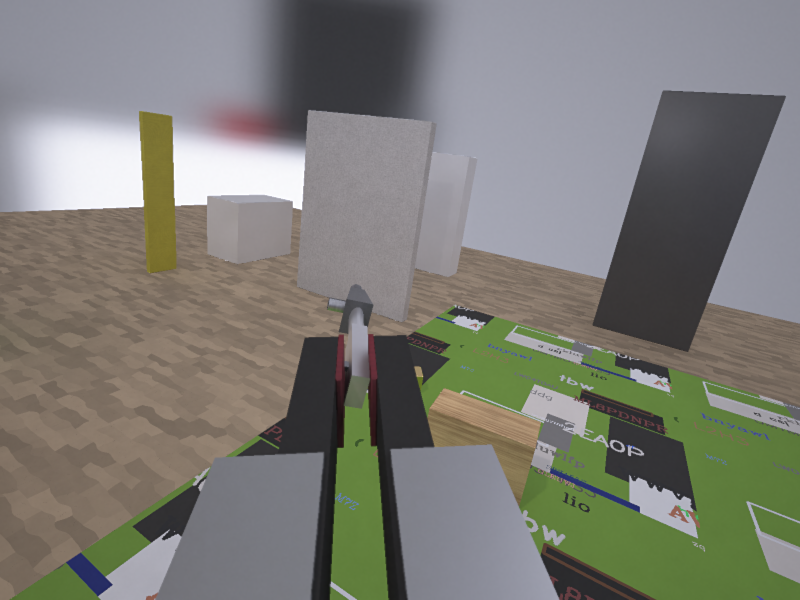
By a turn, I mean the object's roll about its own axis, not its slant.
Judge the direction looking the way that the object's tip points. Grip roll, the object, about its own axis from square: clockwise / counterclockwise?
clockwise
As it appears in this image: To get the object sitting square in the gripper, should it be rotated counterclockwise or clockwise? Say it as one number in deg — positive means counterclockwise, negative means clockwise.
+13
